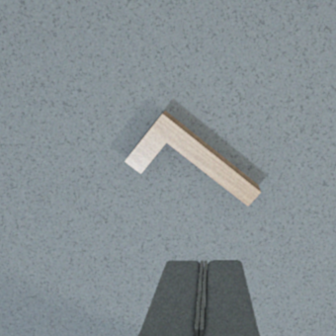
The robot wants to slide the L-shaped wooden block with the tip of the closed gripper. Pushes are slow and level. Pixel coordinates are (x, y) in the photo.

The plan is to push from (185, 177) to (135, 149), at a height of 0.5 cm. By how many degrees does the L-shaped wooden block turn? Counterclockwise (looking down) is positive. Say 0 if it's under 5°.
-13
